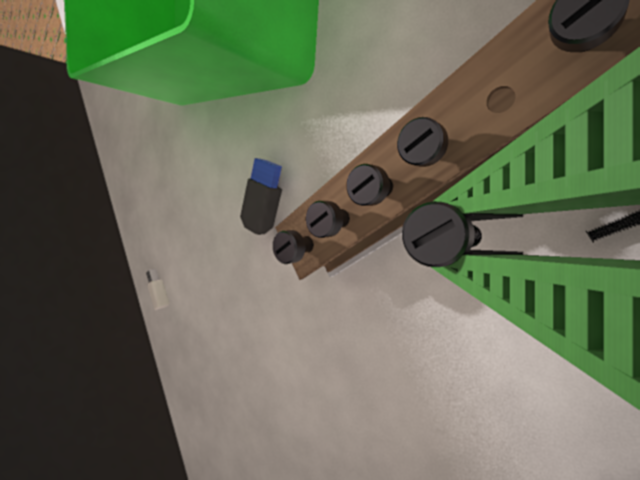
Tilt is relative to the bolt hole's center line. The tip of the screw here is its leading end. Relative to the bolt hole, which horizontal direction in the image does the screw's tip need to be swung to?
Right
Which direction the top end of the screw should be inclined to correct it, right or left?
It should be inclined to the left.
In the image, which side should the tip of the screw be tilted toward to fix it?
Right
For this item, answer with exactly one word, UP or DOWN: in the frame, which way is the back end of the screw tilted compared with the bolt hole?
UP
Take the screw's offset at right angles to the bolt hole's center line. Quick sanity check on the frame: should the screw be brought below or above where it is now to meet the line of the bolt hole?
Above
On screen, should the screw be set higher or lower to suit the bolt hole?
higher
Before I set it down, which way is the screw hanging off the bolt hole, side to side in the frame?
Left
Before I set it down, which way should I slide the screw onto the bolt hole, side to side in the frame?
Right
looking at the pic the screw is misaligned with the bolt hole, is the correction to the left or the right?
to the right
